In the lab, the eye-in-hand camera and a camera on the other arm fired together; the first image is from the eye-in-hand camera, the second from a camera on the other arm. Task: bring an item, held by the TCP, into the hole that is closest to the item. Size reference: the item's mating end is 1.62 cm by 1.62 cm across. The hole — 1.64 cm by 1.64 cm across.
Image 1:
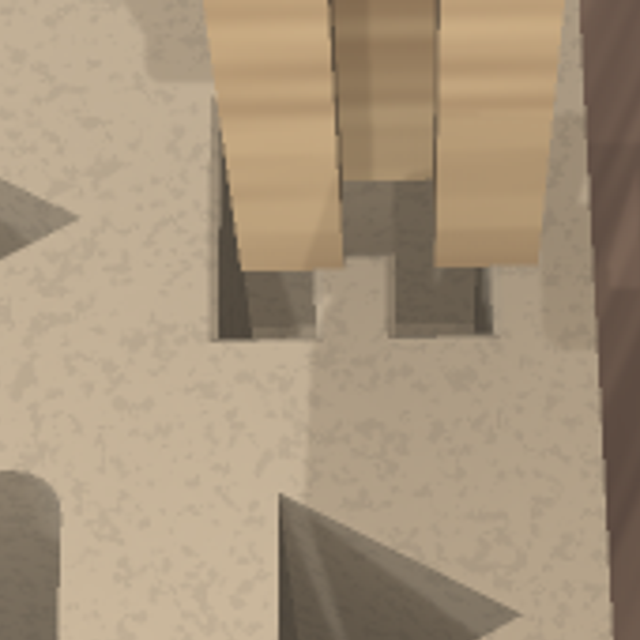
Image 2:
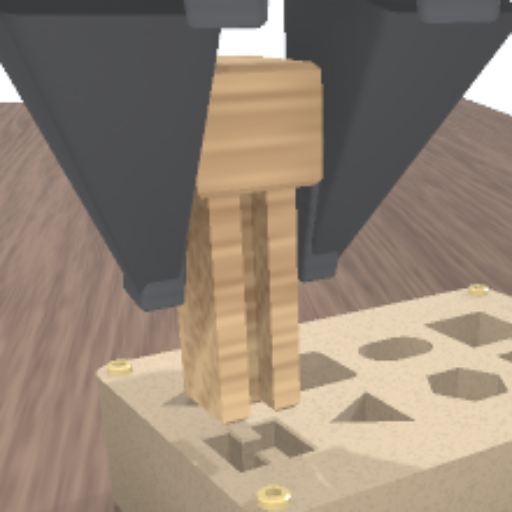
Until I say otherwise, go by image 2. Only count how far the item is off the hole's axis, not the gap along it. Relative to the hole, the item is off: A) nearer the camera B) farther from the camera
B

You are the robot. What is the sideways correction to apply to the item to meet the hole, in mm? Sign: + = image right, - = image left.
+2.8 mm
